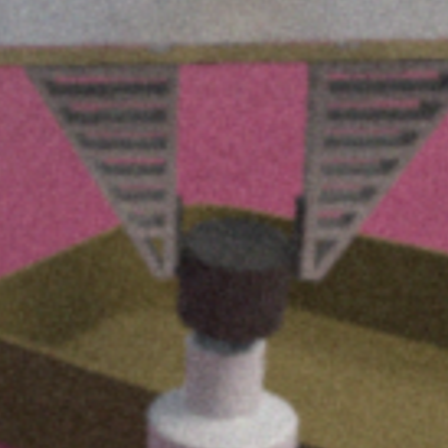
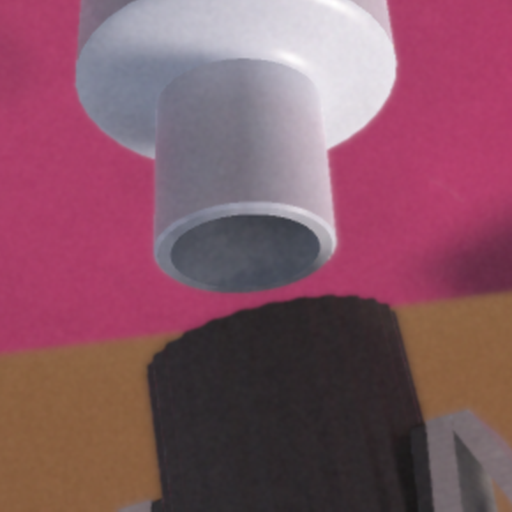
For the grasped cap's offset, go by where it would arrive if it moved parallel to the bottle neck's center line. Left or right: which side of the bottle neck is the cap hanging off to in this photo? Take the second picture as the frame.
right
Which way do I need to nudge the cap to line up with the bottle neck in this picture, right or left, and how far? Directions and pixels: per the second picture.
Left, 2.1 mm
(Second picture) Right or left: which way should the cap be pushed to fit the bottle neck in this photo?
It should be pushed to the left.
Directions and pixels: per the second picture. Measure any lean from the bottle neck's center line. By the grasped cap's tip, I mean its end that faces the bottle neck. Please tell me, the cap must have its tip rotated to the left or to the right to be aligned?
To the right.
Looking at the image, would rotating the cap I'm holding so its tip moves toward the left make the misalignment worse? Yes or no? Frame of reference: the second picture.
Yes
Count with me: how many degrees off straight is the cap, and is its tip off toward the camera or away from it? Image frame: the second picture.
6 degrees, toward the camera.
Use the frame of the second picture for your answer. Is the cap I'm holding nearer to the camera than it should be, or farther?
It's farther than it should be.
